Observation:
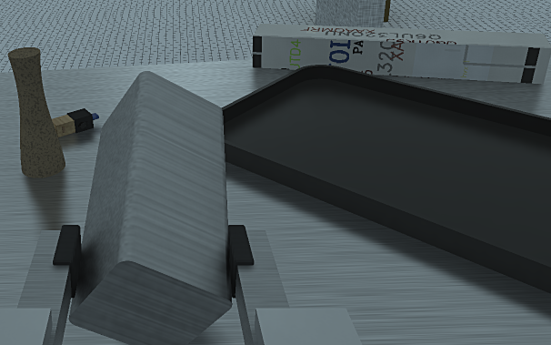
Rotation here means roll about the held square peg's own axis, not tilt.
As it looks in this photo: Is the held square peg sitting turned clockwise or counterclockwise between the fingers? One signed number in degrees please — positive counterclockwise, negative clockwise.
-30
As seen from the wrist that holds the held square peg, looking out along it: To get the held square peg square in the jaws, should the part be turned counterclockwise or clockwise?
counterclockwise
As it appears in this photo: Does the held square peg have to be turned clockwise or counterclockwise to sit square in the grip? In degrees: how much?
30° counterclockwise
